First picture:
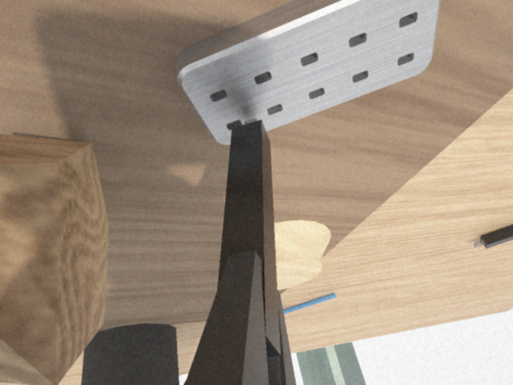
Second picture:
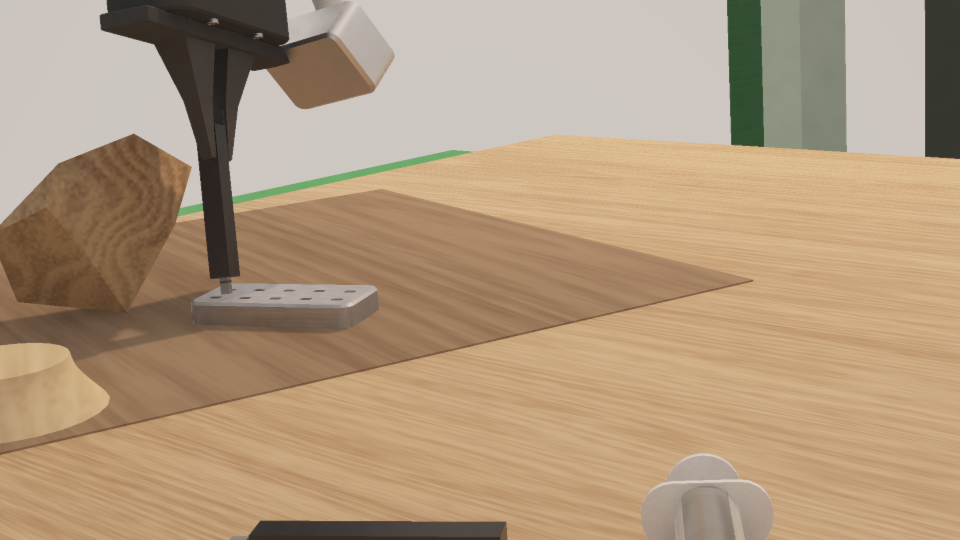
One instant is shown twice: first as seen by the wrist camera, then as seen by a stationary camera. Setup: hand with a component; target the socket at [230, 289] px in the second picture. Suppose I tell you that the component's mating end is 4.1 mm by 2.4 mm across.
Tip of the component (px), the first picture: (251, 122)
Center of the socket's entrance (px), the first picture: (218, 95)
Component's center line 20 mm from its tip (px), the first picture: (250, 167)
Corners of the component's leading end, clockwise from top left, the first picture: (243, 121), (256, 117), (259, 124), (246, 127)
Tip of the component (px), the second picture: (226, 293)
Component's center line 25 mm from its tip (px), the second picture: (220, 228)
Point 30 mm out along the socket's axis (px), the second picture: (222, 213)
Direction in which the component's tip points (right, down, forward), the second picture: [0.11, 0.99, -0.04]
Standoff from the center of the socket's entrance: 1.5 mm
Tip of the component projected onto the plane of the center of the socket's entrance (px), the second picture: (227, 297)
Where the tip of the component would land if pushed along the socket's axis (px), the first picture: (250, 119)

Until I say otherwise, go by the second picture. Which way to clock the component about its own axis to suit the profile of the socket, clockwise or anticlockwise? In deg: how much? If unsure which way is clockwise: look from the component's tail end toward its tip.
0 degrees

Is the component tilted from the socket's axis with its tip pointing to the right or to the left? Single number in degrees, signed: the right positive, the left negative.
-1

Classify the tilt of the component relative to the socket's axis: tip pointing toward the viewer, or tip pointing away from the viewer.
Toward

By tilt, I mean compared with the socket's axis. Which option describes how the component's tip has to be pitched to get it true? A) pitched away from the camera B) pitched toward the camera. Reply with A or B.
A

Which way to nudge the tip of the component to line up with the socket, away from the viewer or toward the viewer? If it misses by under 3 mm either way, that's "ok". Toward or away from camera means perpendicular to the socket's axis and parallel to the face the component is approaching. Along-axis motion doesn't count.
Away

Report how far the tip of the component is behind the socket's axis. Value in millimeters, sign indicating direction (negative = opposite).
-13.0

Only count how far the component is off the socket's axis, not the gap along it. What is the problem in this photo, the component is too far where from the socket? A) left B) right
A

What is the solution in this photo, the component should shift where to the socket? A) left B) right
B

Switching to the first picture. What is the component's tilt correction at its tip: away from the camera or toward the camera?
The tip needs 12° toward the camera.
